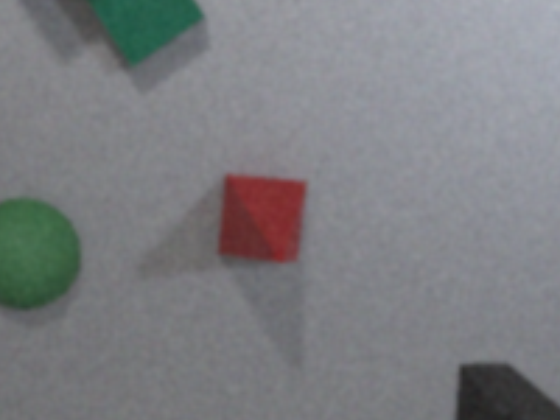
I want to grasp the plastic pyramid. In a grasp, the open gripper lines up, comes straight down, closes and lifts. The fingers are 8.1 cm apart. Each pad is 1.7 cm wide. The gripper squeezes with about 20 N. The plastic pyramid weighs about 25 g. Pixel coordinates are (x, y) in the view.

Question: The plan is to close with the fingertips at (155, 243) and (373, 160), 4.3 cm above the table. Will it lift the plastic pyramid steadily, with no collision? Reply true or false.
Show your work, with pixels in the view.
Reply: Way in: clear.
The fingers overlap it by 1.6 cm from their tips.
They meet a corner or a slope.
That's too steep for friction to hold.
Answer: false
